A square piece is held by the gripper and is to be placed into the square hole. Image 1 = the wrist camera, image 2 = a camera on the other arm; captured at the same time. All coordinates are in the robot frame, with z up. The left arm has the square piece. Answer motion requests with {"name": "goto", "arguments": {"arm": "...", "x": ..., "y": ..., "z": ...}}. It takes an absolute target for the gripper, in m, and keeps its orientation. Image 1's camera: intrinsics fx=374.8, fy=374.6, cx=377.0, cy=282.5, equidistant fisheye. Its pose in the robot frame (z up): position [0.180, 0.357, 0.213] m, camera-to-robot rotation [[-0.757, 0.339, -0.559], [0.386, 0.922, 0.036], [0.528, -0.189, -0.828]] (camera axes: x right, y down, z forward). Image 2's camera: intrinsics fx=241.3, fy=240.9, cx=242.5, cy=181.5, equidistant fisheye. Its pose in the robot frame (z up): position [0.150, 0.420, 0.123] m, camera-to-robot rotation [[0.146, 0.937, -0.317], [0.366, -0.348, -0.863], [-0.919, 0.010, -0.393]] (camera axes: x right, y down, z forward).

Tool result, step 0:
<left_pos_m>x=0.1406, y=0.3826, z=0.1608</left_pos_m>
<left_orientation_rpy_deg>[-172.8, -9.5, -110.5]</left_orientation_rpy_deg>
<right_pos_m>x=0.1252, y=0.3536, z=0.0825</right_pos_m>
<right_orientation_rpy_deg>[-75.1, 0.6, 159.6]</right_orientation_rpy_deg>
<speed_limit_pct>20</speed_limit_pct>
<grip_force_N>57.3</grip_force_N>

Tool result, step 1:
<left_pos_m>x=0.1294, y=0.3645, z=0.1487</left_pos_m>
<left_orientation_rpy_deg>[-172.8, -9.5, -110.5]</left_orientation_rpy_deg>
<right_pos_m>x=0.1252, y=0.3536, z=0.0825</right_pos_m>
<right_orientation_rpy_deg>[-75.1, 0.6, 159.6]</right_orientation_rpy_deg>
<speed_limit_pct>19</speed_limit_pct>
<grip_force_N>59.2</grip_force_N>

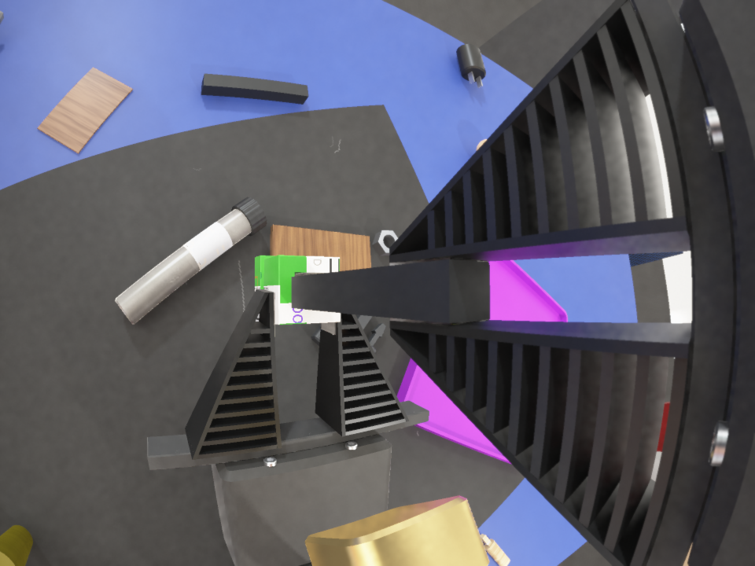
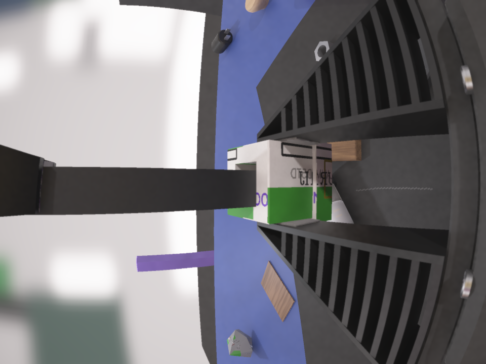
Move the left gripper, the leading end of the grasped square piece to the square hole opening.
{"name": "goto", "arguments": {"arm": "left", "x": 0.1272, "y": 0.3643, "z": 0.1487}}
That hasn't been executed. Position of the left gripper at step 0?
x=0.1406, y=0.3826, z=0.1608
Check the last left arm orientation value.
[-172.8, -9.5, -110.5]
